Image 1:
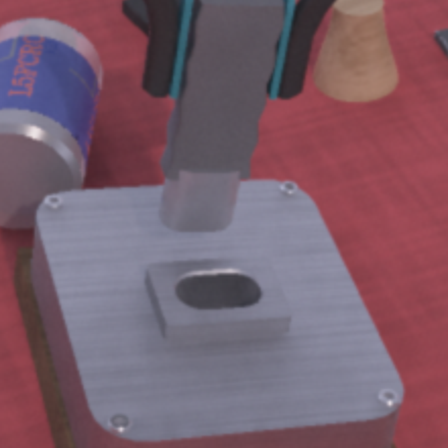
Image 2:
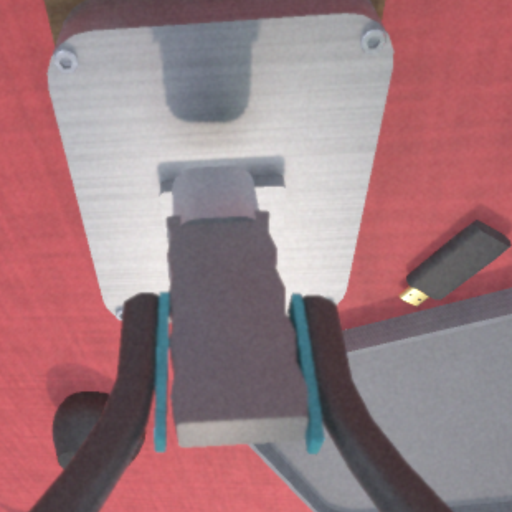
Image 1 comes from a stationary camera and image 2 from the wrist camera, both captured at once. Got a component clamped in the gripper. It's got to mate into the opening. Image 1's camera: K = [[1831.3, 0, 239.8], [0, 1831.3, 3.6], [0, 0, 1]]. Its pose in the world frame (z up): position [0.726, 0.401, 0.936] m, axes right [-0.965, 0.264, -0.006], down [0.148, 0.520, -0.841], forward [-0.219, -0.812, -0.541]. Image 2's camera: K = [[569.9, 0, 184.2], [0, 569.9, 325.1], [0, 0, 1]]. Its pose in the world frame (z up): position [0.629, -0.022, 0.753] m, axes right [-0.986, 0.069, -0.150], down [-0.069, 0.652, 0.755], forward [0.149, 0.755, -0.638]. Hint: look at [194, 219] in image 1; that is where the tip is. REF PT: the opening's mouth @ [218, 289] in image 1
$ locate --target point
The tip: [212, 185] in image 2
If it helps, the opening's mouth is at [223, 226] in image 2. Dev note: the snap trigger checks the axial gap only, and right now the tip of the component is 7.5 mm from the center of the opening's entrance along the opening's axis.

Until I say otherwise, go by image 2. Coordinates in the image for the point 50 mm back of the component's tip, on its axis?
[233, 357]
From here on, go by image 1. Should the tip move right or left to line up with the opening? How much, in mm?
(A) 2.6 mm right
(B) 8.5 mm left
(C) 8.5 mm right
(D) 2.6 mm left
C
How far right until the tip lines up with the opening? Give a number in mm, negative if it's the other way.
8.5
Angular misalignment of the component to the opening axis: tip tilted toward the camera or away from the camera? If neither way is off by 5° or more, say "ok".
ok
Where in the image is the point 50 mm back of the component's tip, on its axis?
[229, 50]
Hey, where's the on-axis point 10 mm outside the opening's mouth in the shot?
[224, 257]
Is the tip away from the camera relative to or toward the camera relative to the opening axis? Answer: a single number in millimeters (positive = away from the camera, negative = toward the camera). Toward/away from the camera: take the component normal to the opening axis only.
16.3
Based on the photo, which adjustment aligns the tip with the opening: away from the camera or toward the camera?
Toward
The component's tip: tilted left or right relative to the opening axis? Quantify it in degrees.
Left, 2°
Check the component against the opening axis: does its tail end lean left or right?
Right
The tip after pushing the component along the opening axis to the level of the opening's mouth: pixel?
[191, 242]
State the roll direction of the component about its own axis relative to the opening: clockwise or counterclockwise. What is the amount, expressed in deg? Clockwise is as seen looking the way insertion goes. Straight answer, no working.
Clockwise, 1°
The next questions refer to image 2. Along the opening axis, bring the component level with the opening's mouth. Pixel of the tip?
[211, 166]
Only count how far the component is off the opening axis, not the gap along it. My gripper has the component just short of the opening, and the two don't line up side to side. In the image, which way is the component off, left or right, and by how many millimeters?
Left, 2.1 mm
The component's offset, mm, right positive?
-2.1 mm
